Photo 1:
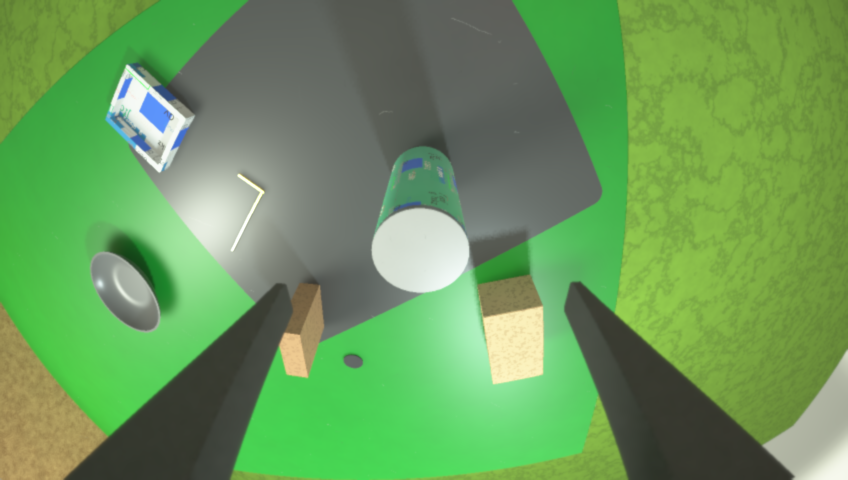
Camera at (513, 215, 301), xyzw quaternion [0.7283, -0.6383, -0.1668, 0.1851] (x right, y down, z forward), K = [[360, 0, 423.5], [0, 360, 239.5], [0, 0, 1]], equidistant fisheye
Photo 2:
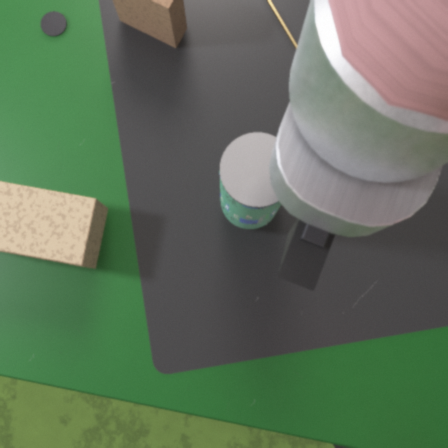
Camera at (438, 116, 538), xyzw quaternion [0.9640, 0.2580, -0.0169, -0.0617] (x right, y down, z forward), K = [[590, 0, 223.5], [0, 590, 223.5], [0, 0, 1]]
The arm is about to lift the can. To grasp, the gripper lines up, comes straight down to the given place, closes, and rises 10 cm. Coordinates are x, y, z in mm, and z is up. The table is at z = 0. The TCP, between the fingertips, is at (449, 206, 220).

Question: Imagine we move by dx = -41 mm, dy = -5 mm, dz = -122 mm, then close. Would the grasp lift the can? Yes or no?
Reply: Yes
